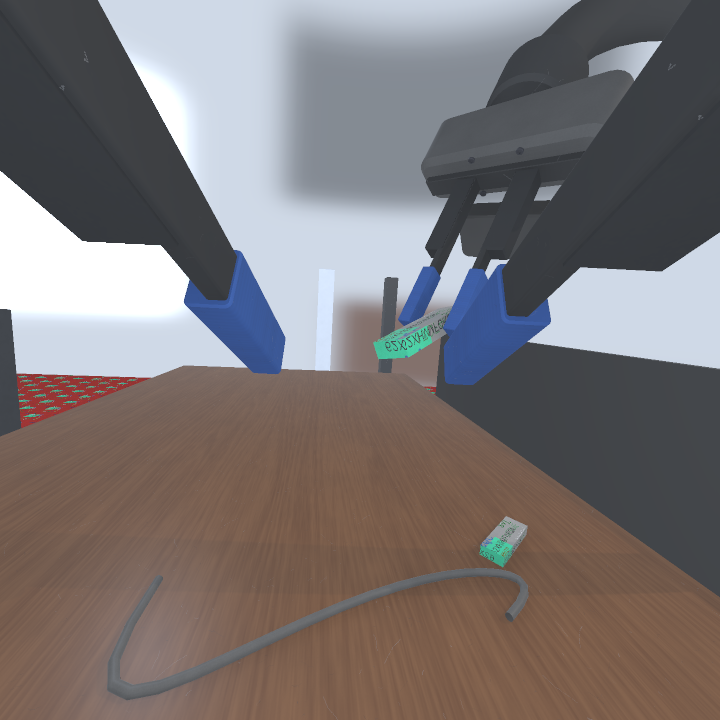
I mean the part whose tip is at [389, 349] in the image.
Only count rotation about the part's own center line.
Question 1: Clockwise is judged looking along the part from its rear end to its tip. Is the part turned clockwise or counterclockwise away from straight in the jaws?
Clockwise
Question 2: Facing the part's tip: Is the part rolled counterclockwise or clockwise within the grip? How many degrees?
17° counterclockwise
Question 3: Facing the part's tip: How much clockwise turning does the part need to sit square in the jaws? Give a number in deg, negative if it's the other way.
17
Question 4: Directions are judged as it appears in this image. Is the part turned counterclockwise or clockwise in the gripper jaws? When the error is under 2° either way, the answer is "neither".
Counterclockwise
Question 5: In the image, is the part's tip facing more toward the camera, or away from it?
Toward
